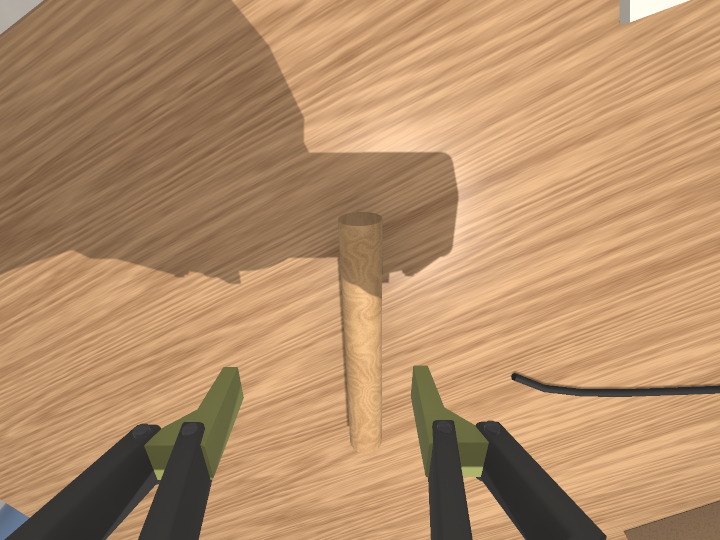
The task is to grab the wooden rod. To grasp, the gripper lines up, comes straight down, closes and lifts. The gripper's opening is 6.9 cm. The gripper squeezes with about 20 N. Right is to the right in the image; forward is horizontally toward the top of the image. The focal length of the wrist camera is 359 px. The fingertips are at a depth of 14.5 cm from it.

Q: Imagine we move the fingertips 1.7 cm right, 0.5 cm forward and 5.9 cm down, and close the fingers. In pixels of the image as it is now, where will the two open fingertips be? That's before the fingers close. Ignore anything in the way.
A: (302, 298) and (429, 297)

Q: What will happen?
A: It's held firmly, and lifts cleanly.

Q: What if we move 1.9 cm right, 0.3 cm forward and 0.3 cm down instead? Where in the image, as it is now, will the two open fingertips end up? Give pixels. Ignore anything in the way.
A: (288, 371) and (457, 370)

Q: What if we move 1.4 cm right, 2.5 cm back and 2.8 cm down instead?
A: (291, 380) and (427, 379)
